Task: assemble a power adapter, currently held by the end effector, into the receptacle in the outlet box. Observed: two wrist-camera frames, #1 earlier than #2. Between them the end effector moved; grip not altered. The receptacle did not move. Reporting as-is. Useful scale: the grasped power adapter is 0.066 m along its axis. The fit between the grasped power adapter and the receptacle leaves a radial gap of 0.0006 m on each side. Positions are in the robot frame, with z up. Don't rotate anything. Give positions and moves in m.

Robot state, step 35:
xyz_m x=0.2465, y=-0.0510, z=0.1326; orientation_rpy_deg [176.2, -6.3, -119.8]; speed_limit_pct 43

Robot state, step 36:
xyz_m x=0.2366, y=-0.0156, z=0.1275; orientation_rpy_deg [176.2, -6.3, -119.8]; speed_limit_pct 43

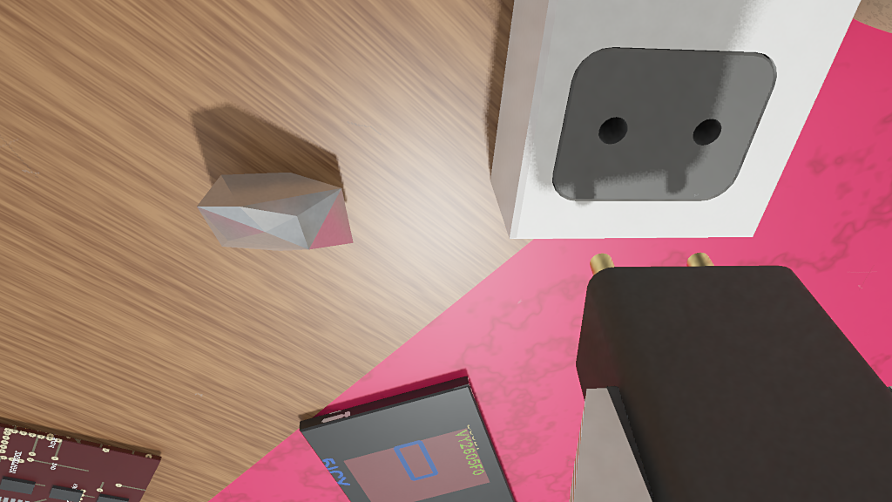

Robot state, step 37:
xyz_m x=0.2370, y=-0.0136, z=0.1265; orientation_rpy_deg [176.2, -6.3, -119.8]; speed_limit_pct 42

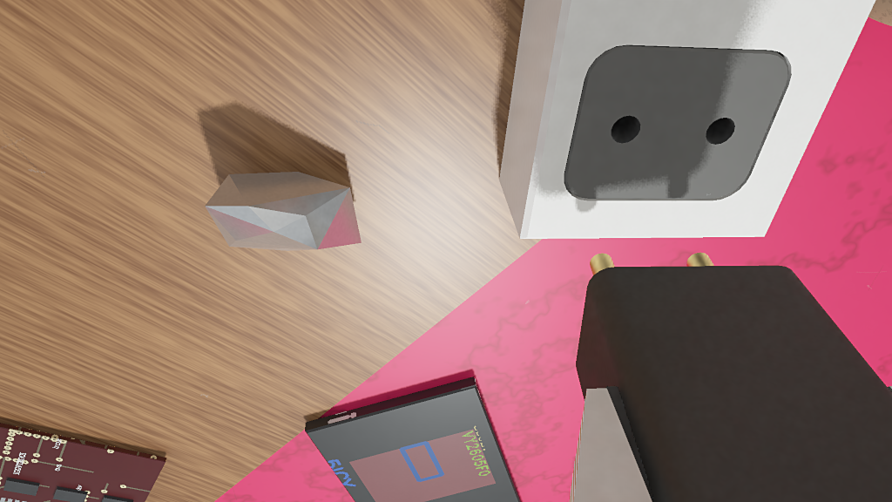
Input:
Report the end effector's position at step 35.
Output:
x=0.2465, y=-0.0510, z=0.1326
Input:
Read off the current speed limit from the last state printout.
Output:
42%
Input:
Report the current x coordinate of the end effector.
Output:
0.2370 m
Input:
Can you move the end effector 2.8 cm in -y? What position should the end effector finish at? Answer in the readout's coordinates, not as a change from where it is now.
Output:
x=0.2370, y=-0.0416, z=0.1265
